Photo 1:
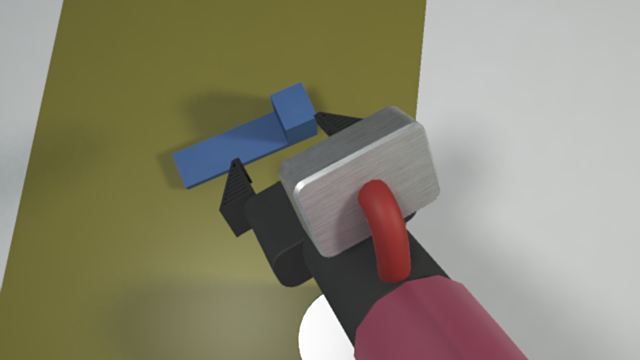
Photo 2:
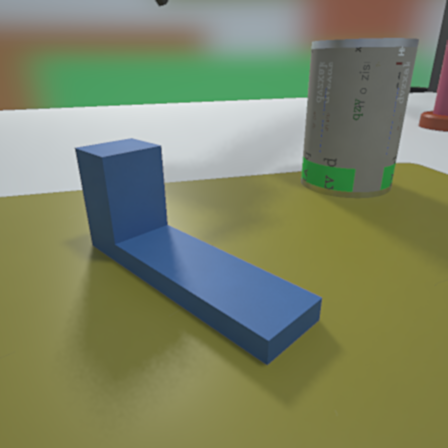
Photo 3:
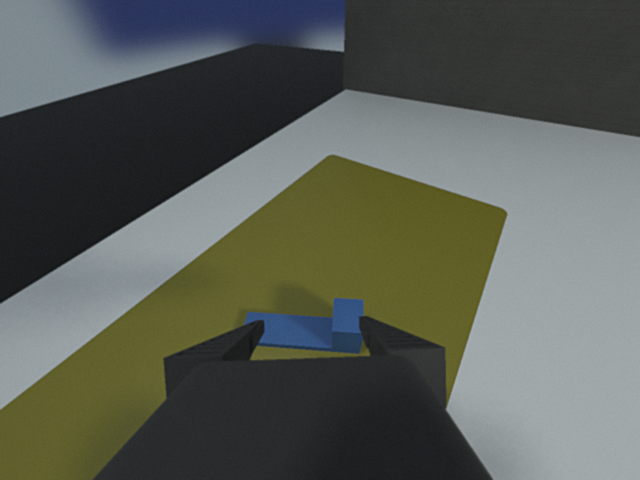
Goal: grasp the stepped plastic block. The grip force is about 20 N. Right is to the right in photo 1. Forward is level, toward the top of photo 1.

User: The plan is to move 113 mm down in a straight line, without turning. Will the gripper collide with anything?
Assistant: Yes
